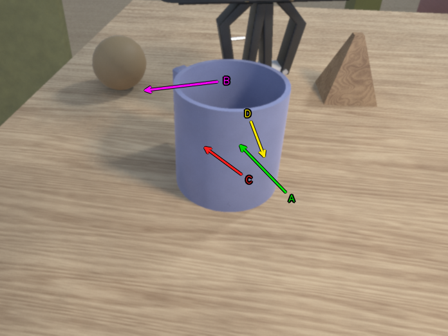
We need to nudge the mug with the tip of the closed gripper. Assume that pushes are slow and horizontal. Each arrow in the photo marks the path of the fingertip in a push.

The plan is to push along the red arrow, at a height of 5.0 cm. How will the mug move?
It slides, and turns clockwise by about 10° (seen from above).
